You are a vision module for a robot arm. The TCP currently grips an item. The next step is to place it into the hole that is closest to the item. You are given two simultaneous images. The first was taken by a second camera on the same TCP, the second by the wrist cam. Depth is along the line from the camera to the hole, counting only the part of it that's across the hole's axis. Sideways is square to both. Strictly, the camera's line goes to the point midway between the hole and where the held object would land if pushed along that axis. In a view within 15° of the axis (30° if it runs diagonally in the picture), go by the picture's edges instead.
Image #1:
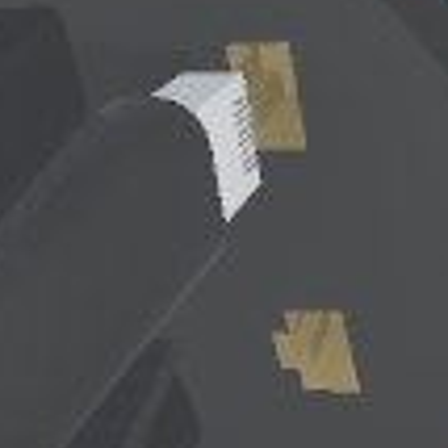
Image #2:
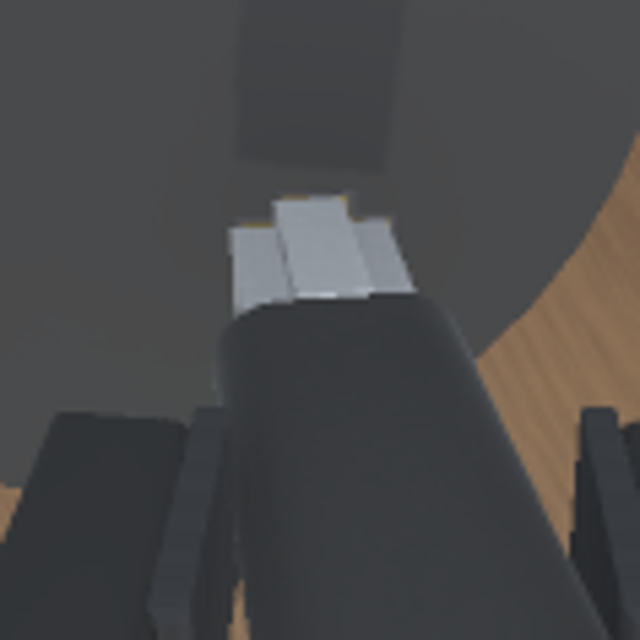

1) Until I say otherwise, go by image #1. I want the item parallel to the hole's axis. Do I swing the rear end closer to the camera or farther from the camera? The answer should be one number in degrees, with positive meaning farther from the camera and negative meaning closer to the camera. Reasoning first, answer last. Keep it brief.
If it were straight, the item would be seen about 32° from end-on
It's seen about 29° from end-on
Its rear end leans 32 - 29 = 3° closer to the camera, so its leading end points farther from the camera
Answer: 3
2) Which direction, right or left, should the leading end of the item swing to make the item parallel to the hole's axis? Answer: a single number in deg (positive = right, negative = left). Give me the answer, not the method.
-4
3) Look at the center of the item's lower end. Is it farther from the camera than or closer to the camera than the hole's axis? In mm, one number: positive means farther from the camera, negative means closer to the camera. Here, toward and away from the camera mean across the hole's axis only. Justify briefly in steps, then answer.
Image #1: leading end at (222, 127), hole at (266, 97)
Image #2: leading end at (309, 260), hole at (317, 257)
Let g be the gap along the axis, d the offset away from image #1's camera, and s the offset to the right in image #1
s ≈ -1.7 mm
In image #1 it looks 5.3 mm out along the axis: 0.49 g + 0.87 d + 0.01 s = 5.3
In image #2 it looks 0.3 mm out along the axis: 0.49 g - 0.63 d + 0.6 s = 0.3
Solving: g = 6.1 mm, d = 2.7 mm
Answer: 2.7
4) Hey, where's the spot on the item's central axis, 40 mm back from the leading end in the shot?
(17, 315)
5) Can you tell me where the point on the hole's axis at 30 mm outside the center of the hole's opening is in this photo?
(158, 242)
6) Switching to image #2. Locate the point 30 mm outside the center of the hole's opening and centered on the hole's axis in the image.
(333, 482)
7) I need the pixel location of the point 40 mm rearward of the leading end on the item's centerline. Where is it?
(411, 612)
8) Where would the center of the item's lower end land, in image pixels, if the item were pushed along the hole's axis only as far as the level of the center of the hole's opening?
(307, 225)
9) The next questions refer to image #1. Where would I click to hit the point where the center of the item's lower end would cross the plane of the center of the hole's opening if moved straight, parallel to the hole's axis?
(241, 104)
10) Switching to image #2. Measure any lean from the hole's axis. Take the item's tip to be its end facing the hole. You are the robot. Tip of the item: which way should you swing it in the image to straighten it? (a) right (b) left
a
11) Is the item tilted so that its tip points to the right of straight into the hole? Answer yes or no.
no
